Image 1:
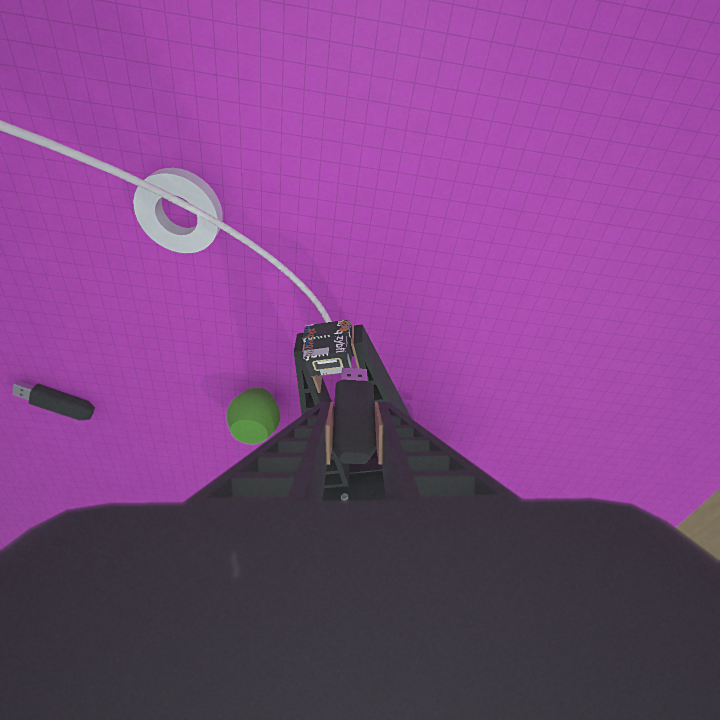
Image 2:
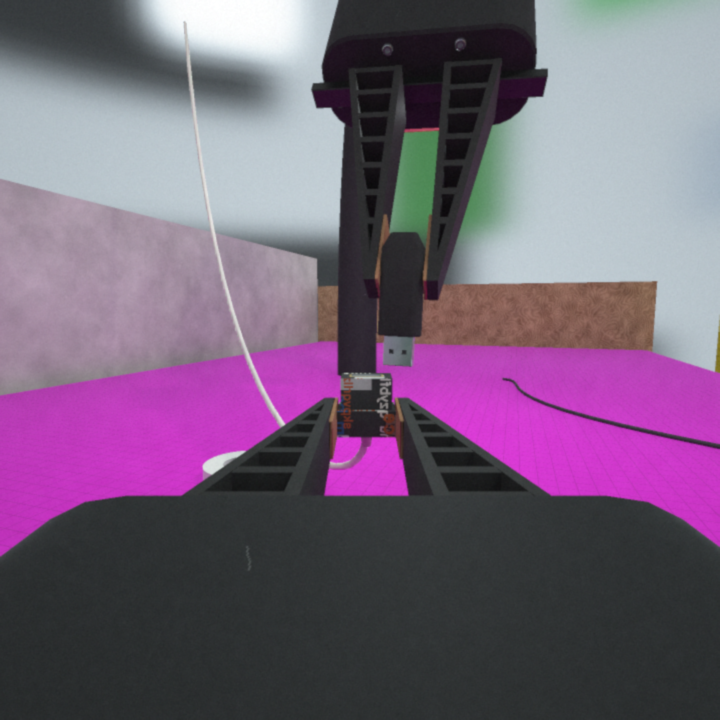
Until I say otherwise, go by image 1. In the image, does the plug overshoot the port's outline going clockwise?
Yes.
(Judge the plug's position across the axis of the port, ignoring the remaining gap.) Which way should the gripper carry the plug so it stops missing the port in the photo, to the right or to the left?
It should carry it to the left.
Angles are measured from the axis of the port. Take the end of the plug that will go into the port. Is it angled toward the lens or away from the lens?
Away from the lens
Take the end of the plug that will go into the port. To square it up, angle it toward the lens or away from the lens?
Toward the lens
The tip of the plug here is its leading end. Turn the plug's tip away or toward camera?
toward
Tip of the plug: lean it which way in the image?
Right
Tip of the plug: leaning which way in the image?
Left
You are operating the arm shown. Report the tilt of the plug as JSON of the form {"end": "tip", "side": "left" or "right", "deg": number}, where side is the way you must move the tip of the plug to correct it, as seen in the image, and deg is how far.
{"end": "tip", "side": "right", "deg": 2}
